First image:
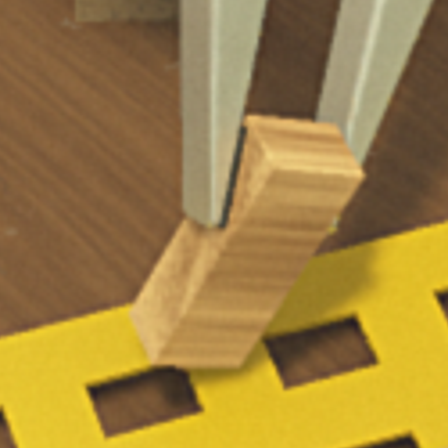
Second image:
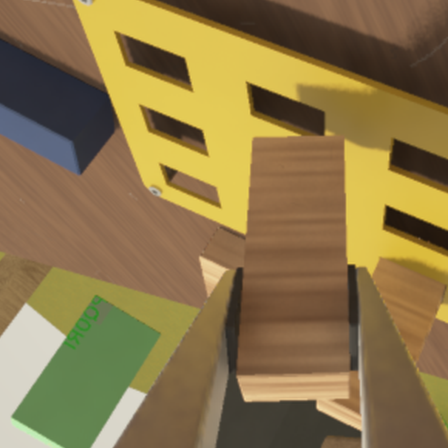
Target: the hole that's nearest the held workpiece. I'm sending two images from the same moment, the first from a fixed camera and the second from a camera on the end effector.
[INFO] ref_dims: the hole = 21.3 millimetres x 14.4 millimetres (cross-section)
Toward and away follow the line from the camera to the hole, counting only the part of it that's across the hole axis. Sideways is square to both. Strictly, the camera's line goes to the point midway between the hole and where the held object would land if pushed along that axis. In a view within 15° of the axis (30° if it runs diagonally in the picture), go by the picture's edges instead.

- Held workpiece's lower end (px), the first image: (183, 341)
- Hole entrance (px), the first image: (144, 397)
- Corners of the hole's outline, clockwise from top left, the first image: (83, 383), (182, 356), (205, 412), (105, 439)
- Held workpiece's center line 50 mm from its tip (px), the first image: (296, 160)
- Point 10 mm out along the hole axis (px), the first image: (144, 368)
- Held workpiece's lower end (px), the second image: (300, 152)
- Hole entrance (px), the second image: (286, 113)
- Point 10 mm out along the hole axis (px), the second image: (266, 144)
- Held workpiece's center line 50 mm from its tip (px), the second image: (295, 366)
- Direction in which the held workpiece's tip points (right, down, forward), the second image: [-0.03, -0.78, 0.63]
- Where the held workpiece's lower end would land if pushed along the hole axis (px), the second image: (320, 118)
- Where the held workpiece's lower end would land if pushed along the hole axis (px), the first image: (182, 372)

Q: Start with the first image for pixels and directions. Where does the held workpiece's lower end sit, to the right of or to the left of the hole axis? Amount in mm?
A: Right, 7.7 mm

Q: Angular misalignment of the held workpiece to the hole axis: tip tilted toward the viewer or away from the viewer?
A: Toward

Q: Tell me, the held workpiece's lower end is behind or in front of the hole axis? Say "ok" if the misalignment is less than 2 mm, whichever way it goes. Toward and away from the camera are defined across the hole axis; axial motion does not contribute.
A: Behind

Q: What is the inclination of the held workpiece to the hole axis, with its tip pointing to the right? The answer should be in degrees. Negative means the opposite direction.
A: -23.8

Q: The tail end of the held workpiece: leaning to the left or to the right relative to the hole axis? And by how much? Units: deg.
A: Right, 23.8°

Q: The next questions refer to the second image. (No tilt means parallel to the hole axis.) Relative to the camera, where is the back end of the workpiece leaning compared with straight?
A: Toward the camera

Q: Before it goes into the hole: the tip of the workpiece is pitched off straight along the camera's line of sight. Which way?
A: Away from the lens

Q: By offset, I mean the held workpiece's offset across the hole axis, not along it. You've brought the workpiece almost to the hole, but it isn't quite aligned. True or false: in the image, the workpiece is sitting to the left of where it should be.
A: False

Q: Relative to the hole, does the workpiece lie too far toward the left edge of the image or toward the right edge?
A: It lies too far toward the right edge.
